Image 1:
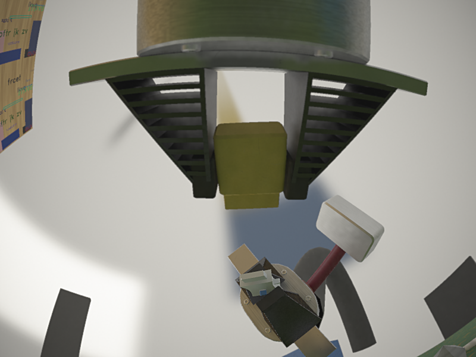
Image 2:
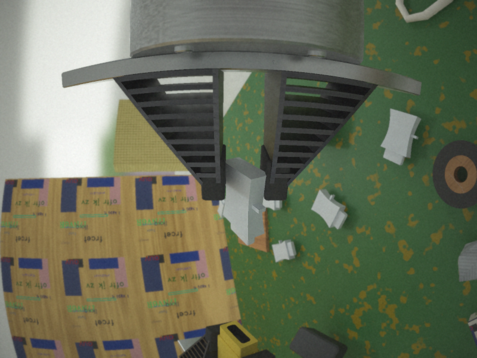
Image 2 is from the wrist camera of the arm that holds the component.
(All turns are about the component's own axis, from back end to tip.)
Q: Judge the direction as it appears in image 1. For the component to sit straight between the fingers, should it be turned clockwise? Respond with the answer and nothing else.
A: no
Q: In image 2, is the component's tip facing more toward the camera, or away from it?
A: away
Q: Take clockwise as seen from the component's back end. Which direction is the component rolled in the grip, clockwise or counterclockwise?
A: counterclockwise
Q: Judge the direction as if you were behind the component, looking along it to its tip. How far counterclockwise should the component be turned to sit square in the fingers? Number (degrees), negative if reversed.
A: -31
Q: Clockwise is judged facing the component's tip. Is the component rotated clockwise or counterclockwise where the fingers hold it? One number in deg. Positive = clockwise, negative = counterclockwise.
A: 31
